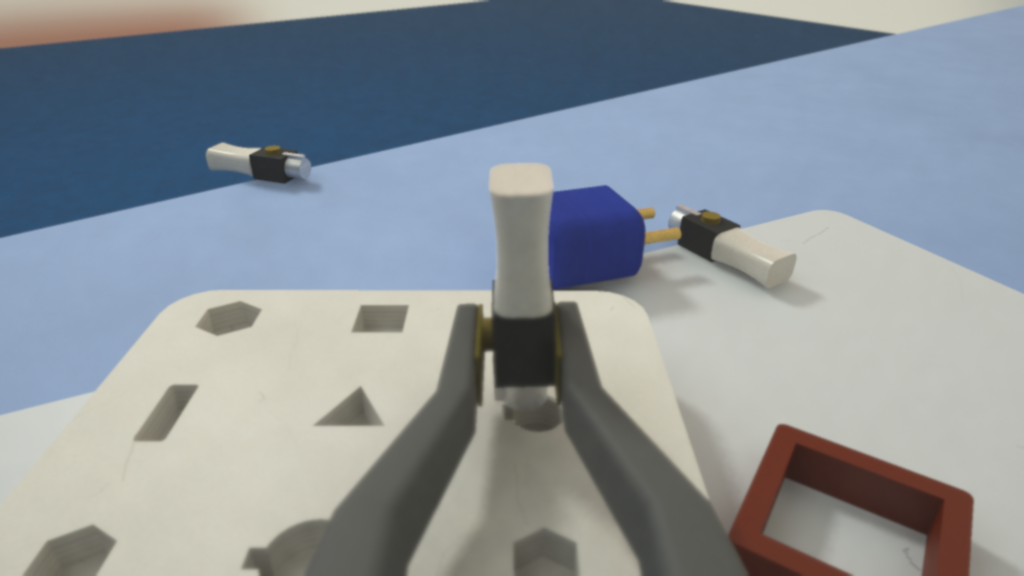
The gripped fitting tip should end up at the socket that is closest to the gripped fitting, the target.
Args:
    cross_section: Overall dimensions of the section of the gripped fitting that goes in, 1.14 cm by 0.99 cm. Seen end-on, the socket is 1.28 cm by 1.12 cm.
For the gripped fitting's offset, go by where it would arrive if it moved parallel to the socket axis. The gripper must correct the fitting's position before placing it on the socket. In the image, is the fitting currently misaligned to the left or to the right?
To the left
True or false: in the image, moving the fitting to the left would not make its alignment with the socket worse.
False
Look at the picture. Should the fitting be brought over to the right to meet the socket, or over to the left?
right
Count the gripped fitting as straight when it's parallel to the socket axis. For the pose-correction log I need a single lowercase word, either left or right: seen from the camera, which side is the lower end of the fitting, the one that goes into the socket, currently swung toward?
right
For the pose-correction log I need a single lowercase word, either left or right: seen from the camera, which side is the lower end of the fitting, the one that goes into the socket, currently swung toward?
right
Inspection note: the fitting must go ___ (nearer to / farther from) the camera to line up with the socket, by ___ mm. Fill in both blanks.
Nearer to, 2.0 mm
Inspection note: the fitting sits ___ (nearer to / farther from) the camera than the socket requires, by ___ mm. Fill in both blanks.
Farther from, 2.0 mm
